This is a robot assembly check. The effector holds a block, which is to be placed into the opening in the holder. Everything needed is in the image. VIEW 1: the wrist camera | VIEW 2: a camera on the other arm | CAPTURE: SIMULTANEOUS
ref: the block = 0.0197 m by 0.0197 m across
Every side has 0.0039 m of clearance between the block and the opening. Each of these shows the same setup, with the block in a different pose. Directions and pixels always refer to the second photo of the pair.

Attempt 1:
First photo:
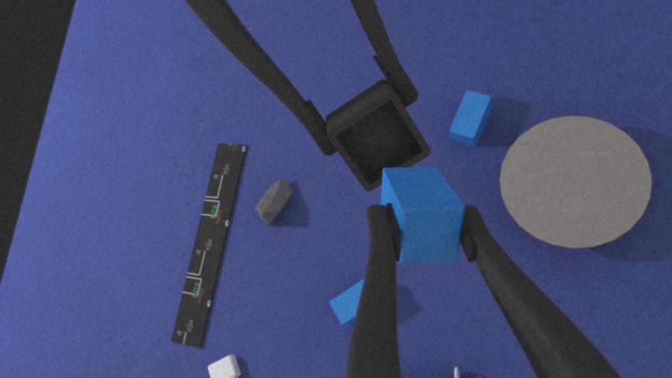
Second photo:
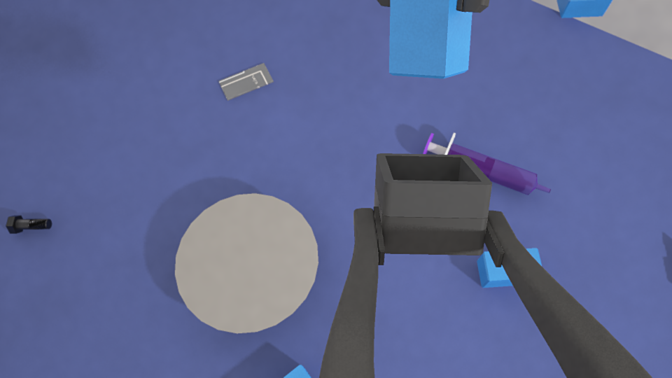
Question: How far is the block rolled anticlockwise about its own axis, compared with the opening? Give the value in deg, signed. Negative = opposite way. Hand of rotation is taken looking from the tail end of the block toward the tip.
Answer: -35

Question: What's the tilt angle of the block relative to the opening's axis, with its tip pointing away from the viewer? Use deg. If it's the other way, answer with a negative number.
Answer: 0

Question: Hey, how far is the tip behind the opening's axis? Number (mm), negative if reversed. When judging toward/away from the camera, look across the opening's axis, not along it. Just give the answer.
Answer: 10.5
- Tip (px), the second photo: (429, 73)
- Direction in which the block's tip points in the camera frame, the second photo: [0.02, 0.94, 0.34]

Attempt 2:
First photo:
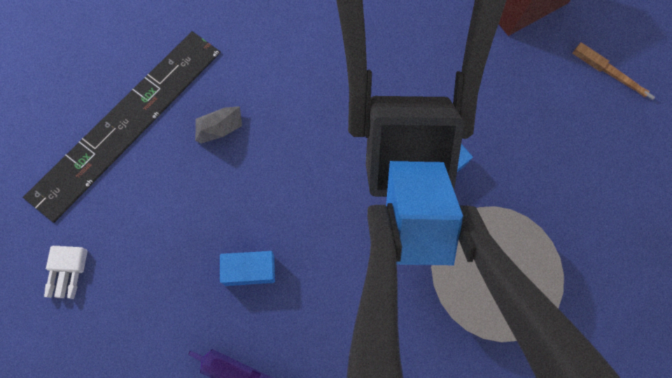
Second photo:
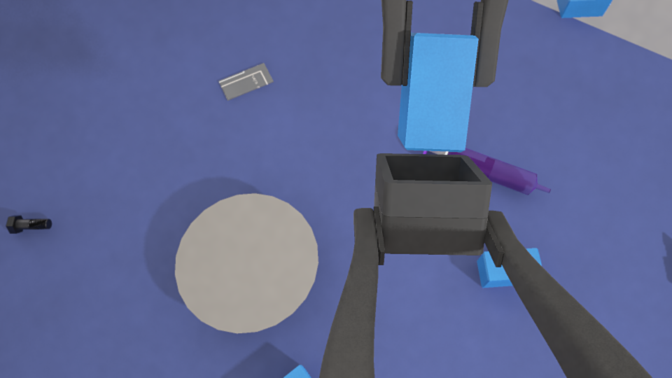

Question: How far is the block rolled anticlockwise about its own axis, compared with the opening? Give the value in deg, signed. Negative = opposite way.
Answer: 0

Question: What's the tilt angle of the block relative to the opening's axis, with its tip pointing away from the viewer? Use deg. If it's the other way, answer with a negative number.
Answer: -2

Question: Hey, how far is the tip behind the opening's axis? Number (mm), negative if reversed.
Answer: 7.5
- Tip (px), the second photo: (429, 145)
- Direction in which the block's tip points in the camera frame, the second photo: [-0.04, 0.95, 0.30]

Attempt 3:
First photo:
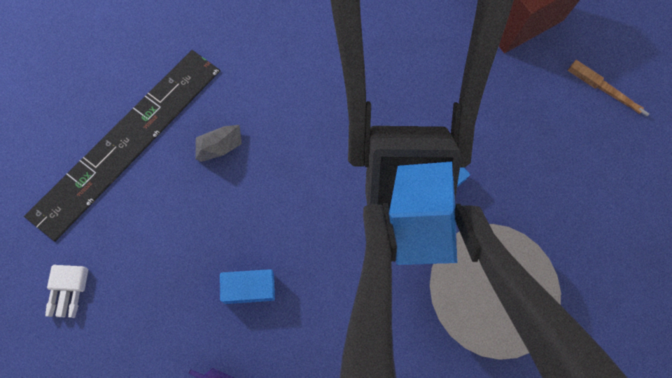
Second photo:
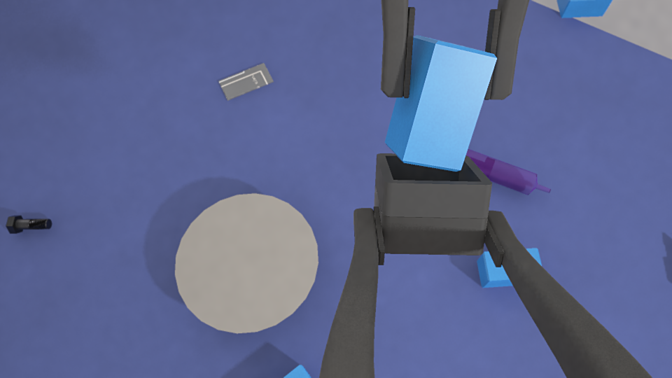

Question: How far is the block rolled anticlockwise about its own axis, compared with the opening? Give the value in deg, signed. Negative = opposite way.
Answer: 11

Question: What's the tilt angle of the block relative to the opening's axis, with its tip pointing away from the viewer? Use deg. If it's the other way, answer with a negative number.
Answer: -3

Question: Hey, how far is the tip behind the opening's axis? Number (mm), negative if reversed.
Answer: -4.2
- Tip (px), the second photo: (420, 158)
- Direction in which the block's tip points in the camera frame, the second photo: [-0.22, 0.92, 0.32]
